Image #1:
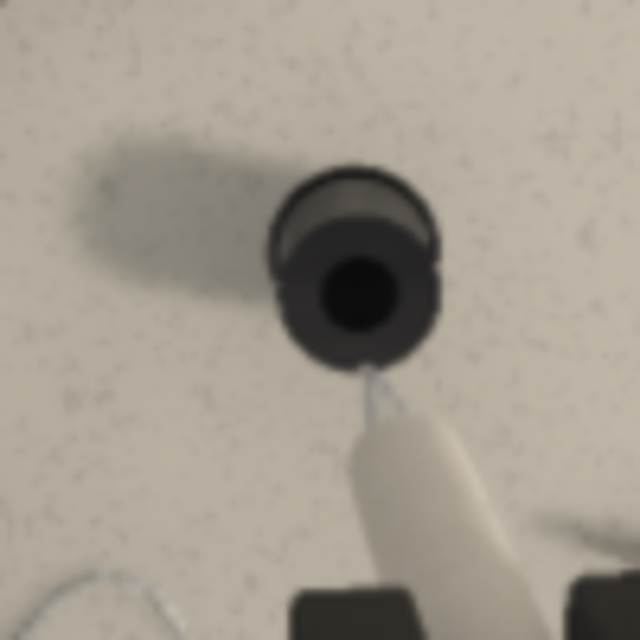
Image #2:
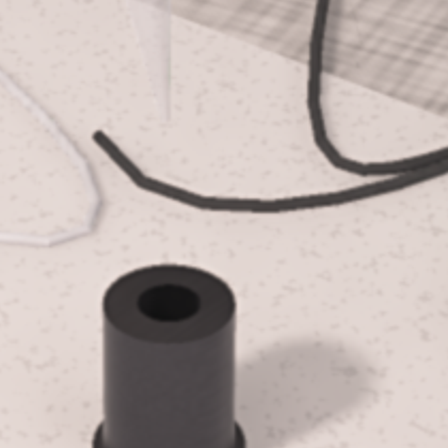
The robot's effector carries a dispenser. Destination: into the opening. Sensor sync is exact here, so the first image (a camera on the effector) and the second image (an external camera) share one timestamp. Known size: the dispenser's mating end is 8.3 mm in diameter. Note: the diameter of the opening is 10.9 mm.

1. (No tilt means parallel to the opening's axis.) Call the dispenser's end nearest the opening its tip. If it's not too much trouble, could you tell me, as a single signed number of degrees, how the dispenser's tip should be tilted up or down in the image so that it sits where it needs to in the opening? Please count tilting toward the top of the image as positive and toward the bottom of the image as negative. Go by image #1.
-4°

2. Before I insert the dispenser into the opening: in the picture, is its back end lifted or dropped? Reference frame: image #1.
Dropped

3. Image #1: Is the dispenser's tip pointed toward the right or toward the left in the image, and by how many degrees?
Toward the left, 5°

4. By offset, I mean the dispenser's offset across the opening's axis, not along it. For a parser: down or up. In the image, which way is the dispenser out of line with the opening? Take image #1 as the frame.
down

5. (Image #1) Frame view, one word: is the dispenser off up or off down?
down

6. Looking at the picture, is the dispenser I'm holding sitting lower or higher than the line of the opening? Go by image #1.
lower
